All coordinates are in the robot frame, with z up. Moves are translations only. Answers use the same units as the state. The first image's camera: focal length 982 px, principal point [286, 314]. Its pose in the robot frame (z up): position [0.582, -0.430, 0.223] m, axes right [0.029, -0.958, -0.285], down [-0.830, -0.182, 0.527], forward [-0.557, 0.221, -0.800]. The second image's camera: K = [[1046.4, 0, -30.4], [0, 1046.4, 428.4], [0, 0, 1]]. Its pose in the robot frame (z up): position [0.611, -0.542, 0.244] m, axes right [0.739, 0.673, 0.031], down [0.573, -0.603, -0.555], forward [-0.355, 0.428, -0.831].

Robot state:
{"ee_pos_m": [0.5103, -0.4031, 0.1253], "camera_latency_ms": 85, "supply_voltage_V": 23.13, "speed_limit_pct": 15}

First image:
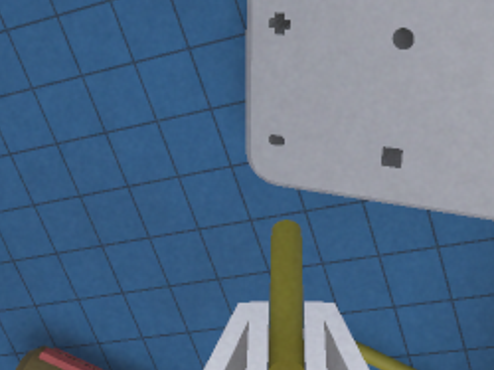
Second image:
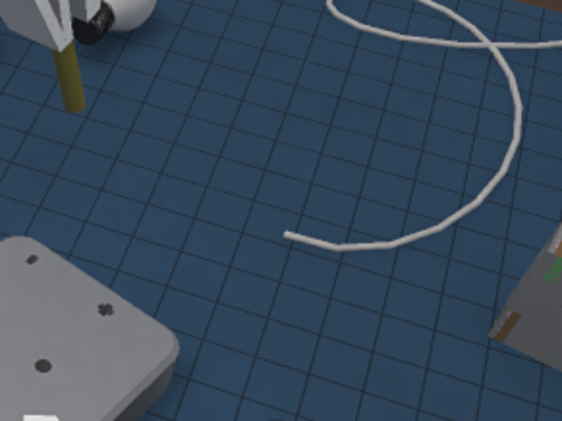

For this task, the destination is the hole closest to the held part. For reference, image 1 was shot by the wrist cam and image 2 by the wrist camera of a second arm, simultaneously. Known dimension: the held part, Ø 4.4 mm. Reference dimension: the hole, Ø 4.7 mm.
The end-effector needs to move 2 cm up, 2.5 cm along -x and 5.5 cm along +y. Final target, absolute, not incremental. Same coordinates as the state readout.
[0.4853, -0.3481, 0.1453]
